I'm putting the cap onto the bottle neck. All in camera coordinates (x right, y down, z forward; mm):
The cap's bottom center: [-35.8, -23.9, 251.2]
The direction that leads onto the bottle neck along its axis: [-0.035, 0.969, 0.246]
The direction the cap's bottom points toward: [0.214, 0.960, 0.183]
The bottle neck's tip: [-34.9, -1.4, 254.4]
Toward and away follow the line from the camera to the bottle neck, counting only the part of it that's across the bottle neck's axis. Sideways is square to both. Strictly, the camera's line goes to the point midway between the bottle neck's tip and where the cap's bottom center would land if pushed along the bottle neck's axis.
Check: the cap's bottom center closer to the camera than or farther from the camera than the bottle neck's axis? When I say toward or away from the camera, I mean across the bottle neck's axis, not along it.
farther
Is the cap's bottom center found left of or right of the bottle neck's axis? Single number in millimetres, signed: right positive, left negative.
-1.4
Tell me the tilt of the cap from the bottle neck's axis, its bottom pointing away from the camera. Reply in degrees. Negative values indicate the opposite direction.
-5
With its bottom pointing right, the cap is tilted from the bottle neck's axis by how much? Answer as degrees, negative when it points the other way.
14
